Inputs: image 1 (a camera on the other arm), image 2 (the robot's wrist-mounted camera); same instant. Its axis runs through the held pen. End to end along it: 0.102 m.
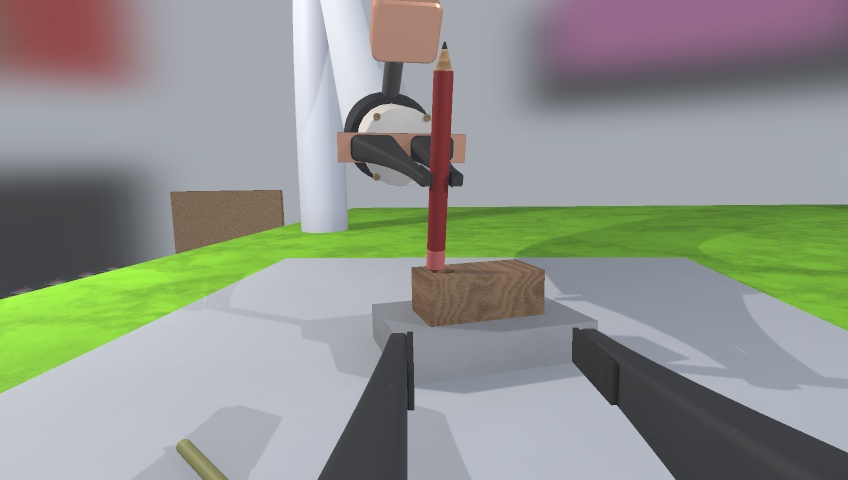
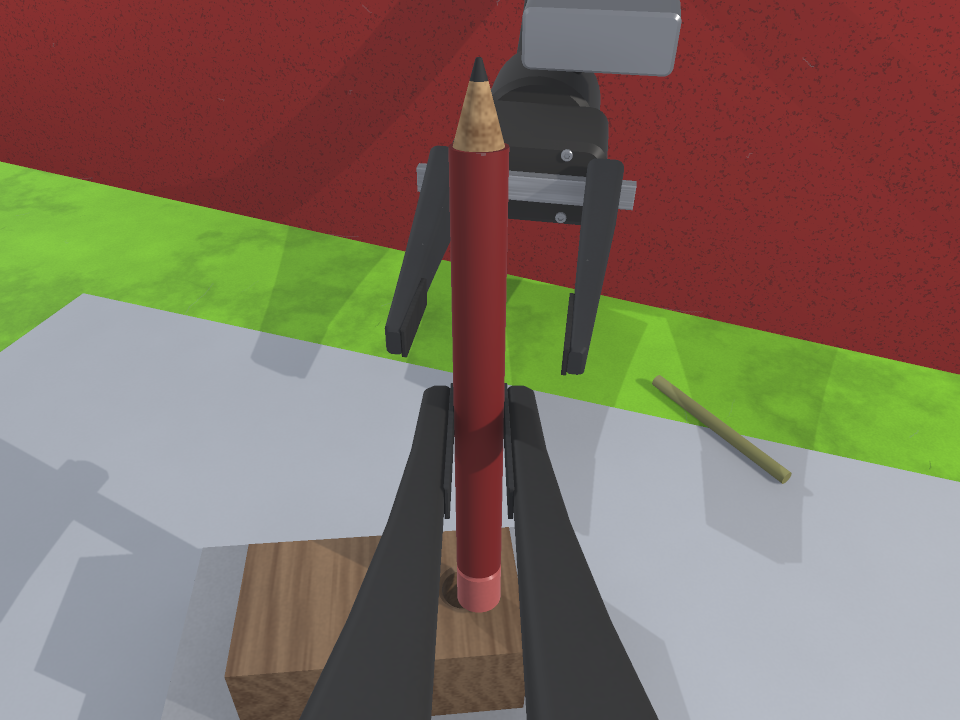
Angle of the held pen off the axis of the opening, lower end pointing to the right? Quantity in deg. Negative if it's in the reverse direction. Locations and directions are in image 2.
1.7
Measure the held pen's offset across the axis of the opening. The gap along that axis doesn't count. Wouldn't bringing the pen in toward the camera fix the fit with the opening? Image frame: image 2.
No
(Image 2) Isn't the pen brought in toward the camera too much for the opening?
Yes
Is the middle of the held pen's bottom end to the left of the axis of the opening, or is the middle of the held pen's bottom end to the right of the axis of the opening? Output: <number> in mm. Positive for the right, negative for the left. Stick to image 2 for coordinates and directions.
3.1
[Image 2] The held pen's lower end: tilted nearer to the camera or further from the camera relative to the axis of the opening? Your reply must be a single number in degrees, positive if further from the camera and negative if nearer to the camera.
-8.9
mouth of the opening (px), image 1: (443, 271)
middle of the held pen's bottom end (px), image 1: (435, 269)
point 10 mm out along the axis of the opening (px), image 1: (442, 250)
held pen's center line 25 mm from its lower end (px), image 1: (437, 218)
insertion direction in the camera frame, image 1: [0.02, 0.99, 0.14]
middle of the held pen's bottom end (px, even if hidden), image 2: (478, 599)
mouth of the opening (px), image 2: (463, 586)
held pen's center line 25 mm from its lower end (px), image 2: (478, 503)
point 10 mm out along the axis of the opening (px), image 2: (464, 556)
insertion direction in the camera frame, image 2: [-0.03, 0.79, 0.61]
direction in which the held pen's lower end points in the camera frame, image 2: [0.00, 0.88, 0.48]
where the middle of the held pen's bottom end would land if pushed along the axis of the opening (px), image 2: (478, 601)
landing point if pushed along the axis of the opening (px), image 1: (435, 270)
